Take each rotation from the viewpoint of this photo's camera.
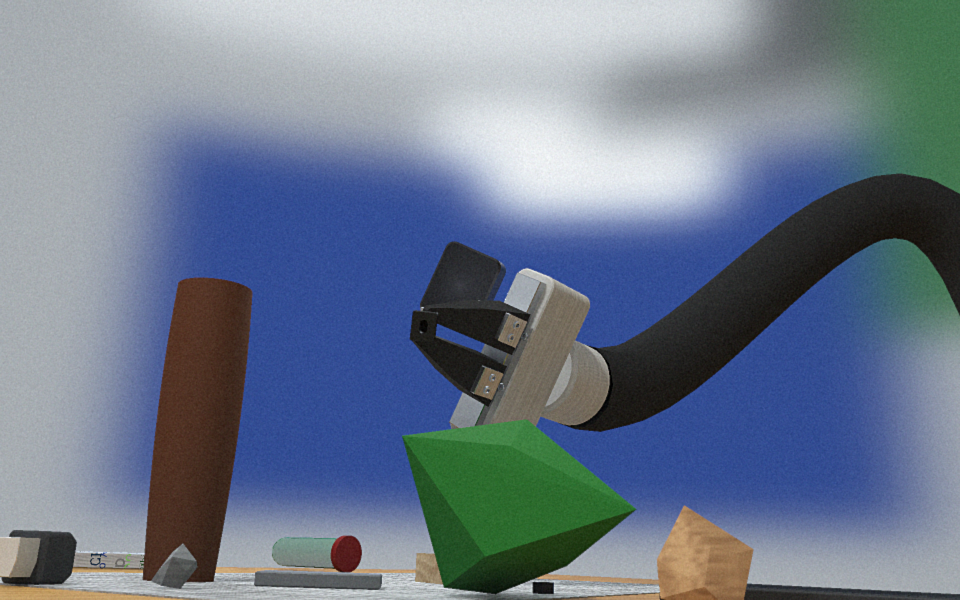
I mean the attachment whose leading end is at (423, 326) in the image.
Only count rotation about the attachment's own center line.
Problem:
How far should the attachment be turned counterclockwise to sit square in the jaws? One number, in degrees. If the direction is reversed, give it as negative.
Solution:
-18.0
